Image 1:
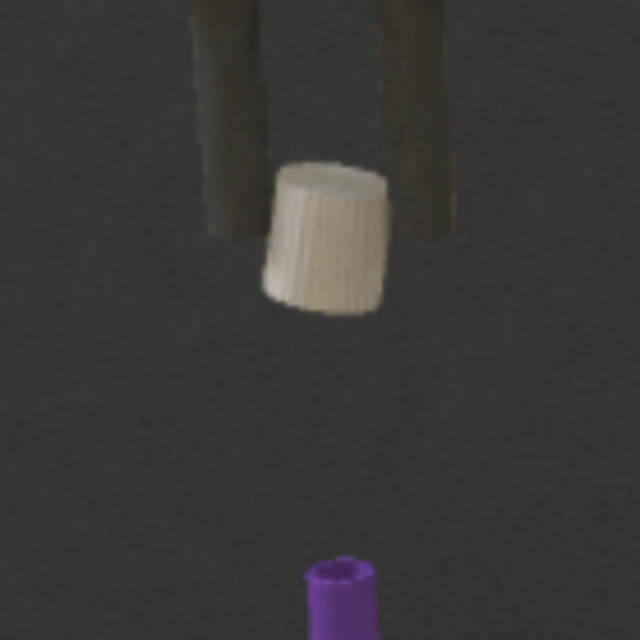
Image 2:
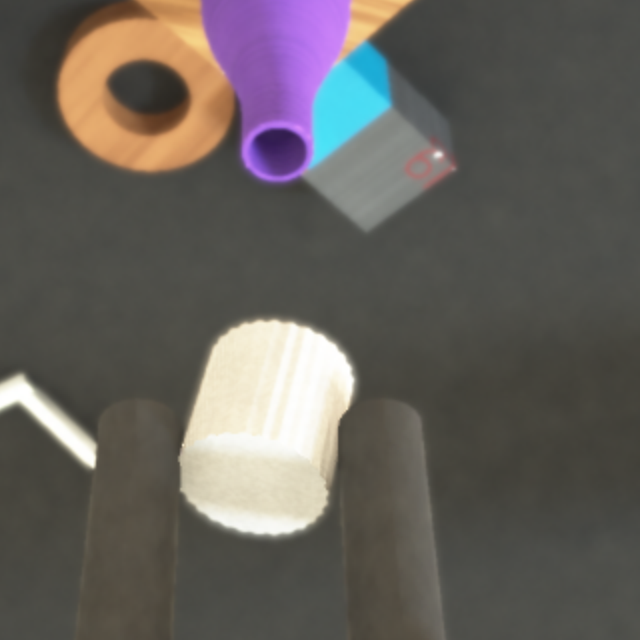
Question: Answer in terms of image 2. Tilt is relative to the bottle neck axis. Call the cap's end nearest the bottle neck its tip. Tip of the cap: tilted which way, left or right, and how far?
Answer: 11.3° to the right
